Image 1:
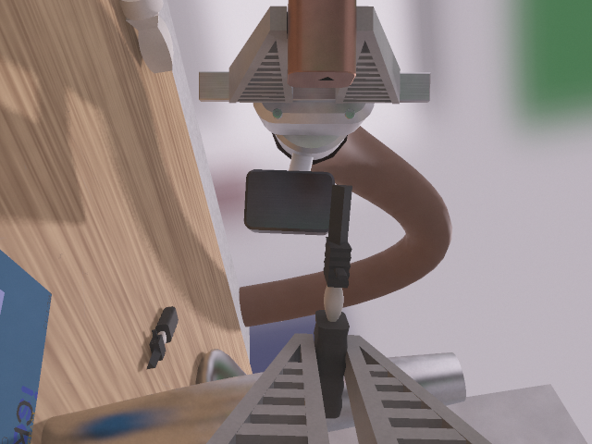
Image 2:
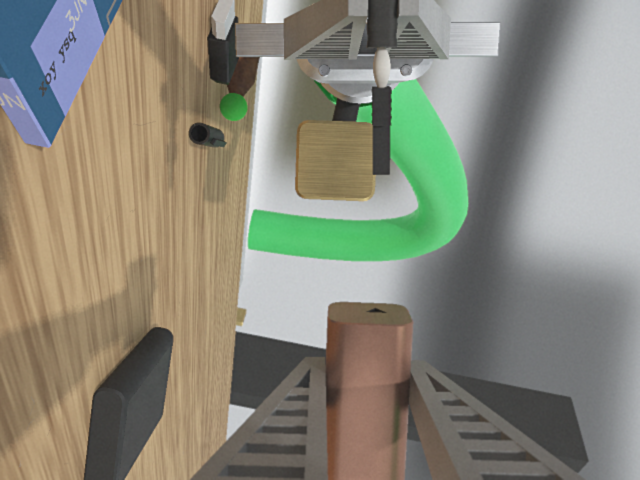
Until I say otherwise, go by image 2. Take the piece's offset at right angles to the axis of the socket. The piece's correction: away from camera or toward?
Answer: Toward the camera.
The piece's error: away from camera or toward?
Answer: Away from the camera.
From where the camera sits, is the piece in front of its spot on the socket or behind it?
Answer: behind
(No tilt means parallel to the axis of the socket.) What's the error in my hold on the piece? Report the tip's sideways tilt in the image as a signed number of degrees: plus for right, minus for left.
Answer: 2°
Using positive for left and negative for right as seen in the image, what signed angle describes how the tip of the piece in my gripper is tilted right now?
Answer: -2°
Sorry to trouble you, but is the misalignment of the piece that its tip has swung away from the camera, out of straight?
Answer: Yes
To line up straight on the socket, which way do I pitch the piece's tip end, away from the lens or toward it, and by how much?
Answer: Toward the lens, 10°
